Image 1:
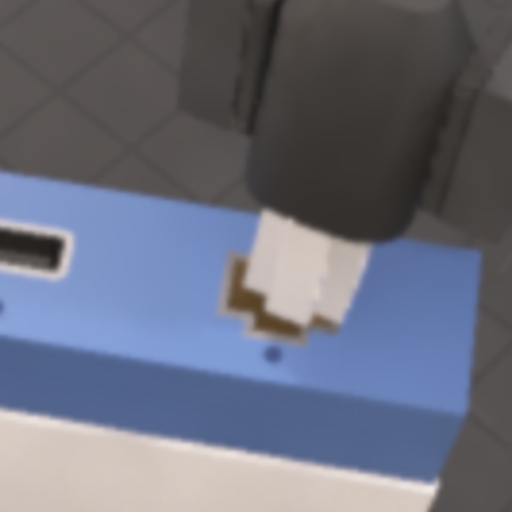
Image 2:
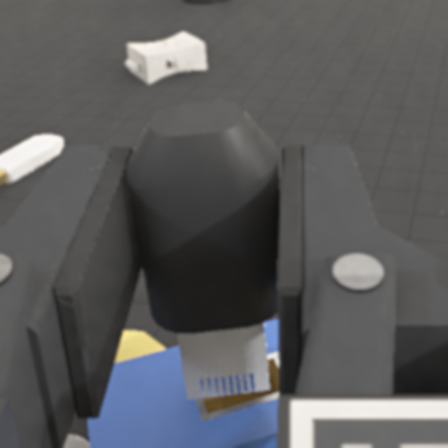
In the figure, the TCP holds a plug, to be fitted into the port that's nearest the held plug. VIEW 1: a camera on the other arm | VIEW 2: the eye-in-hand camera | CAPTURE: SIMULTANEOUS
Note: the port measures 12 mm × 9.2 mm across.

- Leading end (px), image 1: (301, 285)
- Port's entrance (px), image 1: (282, 292)
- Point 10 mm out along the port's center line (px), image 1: (294, 242)
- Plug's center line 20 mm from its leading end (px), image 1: (338, 160)
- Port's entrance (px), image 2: (242, 384)
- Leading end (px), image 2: (228, 376)
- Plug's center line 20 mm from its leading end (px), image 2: (215, 271)
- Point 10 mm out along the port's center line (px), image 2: (237, 328)
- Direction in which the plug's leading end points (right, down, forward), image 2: [0.04, 0.90, 0.43]
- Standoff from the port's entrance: 2.1 mm
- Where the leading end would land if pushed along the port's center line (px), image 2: (229, 388)
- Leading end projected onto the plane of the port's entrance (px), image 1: (298, 295)
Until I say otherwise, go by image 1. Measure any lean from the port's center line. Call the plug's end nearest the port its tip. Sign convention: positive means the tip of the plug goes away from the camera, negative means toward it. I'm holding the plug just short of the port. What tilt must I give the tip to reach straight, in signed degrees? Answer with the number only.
8
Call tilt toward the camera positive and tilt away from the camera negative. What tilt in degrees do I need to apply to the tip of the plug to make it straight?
-8°
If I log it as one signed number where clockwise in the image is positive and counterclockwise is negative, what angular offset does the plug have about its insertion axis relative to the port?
13°
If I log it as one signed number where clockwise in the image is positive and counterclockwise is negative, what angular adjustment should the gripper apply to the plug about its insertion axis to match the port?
-13°
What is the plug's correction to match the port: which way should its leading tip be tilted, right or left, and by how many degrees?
Right, 2 degrees
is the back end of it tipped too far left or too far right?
right
